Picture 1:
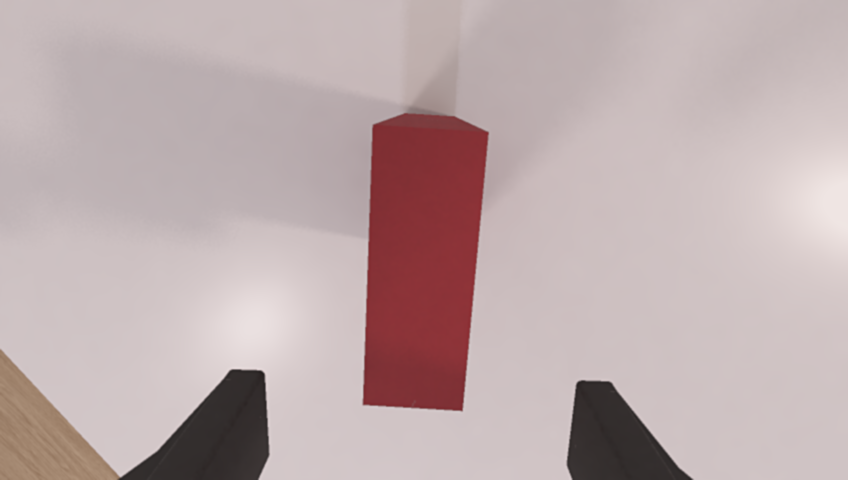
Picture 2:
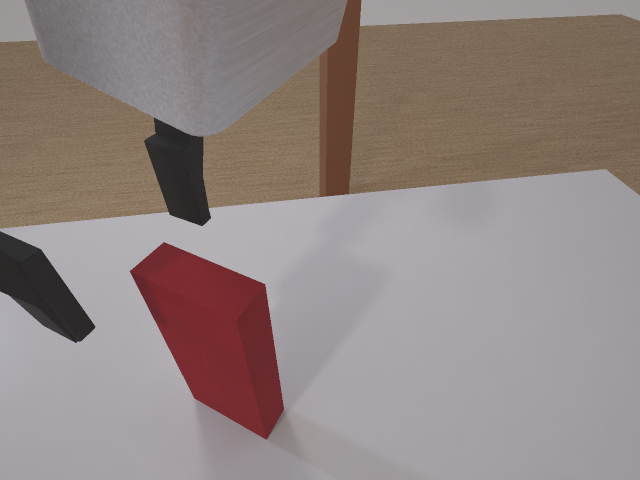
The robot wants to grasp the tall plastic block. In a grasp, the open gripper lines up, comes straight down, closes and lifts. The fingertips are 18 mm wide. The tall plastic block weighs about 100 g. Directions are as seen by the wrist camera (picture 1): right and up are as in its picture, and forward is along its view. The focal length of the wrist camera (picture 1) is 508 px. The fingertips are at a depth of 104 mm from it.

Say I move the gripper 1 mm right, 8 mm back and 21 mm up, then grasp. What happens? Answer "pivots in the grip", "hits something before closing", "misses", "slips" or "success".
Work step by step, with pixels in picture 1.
Open fingertips: (261, 320) and (589, 331)
Their height above the table: 112 mm
Way in: clear.
The fingers overlap it by 4 mm from their tips.
Width at the pads: 19 mm
Once gripped, the pads press on it head-on.
Weight: about 100 g
Center of mass: (424, 212), 11 mm horizontally from the middle of where it's gripped
The pads can hold that.
Answer: success
